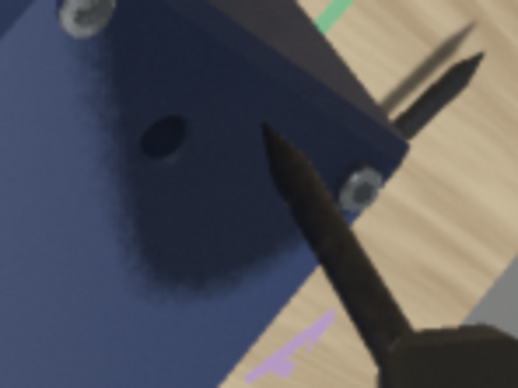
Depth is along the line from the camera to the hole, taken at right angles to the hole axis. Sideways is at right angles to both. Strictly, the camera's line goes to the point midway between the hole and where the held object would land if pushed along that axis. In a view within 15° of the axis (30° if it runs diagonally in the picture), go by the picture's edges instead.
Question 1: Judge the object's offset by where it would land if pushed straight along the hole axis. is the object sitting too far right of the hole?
yes
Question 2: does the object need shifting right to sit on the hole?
no
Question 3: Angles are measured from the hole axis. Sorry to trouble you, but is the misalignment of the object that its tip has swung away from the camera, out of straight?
Yes
